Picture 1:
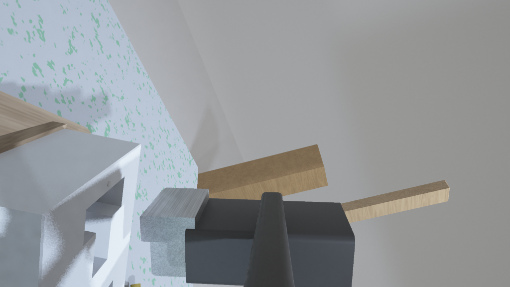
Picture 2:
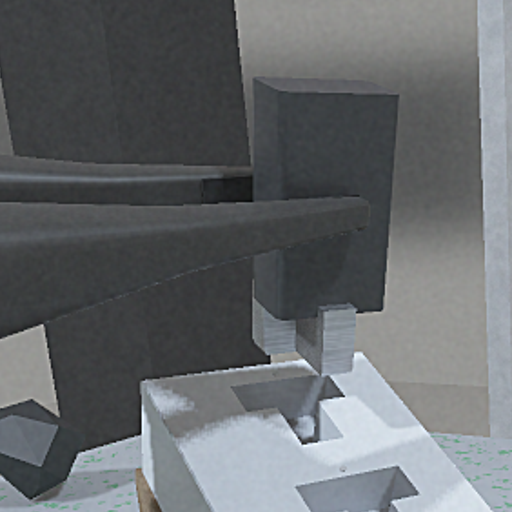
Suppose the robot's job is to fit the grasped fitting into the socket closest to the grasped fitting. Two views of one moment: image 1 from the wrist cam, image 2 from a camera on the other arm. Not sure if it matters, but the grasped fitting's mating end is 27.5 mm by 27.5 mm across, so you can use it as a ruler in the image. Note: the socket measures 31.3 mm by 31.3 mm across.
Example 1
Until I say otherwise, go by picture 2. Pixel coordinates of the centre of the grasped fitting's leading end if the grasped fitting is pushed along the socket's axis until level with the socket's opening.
(310, 407)

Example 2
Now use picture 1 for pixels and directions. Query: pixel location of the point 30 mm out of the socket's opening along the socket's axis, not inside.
(184, 247)

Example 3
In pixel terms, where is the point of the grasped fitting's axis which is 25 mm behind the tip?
(221, 237)

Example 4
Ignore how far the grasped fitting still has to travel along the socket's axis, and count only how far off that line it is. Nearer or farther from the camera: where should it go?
nearer

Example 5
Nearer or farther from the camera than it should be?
farther

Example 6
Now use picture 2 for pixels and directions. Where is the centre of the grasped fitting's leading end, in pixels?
(316, 356)

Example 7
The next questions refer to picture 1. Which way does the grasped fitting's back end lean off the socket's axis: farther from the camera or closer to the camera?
closer

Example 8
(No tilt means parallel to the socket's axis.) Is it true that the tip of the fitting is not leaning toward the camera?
Yes

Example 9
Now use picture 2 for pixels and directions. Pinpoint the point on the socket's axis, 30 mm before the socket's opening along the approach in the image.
(311, 318)

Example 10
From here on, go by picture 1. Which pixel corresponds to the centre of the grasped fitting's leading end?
(153, 235)

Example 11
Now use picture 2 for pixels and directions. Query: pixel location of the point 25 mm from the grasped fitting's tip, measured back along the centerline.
(319, 268)

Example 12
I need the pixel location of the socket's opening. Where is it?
(301, 409)

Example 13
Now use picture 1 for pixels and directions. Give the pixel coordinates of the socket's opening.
(103, 230)

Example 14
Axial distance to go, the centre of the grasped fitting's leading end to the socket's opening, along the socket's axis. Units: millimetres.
17 mm

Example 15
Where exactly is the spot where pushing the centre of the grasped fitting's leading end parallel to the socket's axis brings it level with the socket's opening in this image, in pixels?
(107, 225)

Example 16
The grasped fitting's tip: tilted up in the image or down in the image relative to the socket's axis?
down
